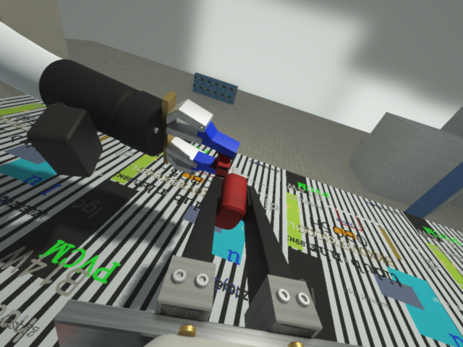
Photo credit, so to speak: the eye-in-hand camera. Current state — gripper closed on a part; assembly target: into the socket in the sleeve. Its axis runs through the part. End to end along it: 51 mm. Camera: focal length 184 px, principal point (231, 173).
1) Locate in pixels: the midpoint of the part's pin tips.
(233, 172)
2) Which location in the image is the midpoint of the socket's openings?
(221, 172)
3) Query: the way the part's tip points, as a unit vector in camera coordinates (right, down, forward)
[0.09, -0.69, 0.72]
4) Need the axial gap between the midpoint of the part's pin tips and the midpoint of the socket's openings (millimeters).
1.7 mm
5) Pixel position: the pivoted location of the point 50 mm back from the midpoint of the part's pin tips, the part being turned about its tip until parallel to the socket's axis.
(227, 223)
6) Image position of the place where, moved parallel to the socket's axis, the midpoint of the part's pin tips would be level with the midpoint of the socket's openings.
(233, 170)
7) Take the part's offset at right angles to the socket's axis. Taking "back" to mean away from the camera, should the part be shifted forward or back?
back
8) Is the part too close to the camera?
Yes.
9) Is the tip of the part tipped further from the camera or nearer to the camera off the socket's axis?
Further
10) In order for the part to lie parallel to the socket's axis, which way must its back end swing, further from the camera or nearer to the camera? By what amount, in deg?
Further, 9°
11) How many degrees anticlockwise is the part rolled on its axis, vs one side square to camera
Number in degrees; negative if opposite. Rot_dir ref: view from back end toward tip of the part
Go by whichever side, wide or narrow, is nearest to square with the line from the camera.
-17
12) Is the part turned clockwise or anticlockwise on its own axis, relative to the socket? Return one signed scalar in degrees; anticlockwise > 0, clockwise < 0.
-7
